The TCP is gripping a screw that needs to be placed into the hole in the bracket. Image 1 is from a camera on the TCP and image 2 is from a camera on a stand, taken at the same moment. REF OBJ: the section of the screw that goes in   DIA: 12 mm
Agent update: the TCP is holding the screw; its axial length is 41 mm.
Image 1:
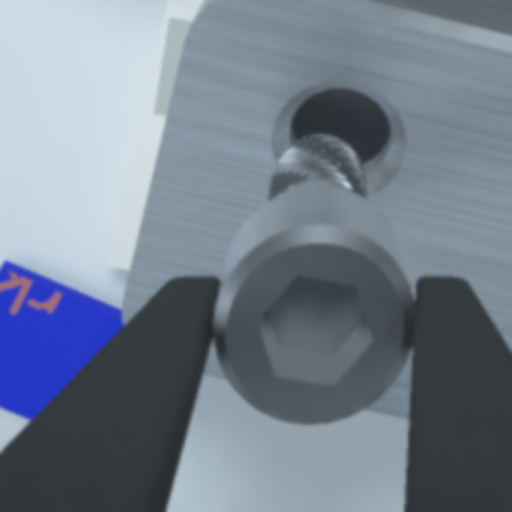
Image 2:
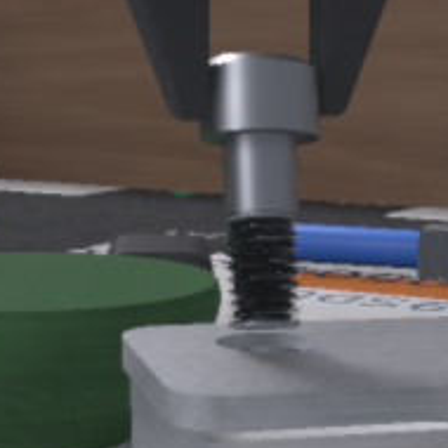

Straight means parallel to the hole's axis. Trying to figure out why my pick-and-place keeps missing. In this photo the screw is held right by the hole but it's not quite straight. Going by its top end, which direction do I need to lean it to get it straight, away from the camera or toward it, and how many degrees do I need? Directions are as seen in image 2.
Toward the camera, 13°
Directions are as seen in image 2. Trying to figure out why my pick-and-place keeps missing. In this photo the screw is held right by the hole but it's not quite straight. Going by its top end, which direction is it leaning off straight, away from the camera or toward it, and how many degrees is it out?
Away from the camera, 13°
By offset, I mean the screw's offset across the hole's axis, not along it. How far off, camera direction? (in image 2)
4.1 mm too close to the camera.
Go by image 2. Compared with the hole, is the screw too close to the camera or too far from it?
Too close
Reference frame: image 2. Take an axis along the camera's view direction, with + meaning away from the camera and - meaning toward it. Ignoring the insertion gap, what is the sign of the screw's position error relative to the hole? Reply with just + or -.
-
